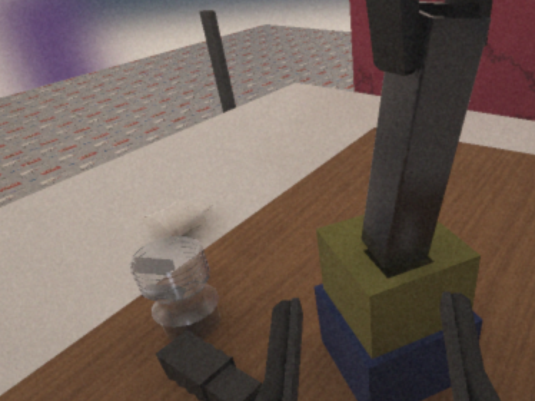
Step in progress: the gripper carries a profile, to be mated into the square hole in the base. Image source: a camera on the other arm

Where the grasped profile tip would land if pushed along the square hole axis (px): x=394, y=253
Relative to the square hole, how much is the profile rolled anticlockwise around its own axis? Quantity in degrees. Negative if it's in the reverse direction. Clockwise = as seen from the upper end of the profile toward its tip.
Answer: 0
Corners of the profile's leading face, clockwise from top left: x=359, y=237, x=403, y=229, x=429, y=258, x=383, y=268
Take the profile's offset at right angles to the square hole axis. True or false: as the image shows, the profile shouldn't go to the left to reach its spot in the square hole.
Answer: True
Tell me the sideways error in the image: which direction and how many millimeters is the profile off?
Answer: Left, 1.5 mm
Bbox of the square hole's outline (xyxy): [362, 236, 434, 278]
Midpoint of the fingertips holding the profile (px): x=431, y=60
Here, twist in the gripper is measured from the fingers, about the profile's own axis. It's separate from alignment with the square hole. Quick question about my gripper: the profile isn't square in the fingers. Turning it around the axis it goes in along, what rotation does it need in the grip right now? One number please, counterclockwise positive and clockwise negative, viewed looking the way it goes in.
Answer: 13°
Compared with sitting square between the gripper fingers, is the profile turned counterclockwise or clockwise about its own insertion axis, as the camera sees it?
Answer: Clockwise
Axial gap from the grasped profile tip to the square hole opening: 2.5 mm
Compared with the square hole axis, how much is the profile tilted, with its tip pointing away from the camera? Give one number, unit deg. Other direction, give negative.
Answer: 1
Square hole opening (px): x=397, y=256
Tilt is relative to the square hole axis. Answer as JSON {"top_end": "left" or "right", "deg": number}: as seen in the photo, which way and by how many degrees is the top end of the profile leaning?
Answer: {"top_end": "right", "deg": 9}
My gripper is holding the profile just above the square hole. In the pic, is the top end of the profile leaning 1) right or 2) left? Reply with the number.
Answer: 1
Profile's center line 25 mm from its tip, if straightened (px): x=394, y=189
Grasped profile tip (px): x=394, y=247
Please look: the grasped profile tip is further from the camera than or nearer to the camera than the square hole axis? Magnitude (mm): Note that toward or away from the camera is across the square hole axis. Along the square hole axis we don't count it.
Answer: Further, 2.1 mm
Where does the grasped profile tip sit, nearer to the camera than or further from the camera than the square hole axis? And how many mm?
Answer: Further, 2.1 mm
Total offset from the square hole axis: 2.5 mm
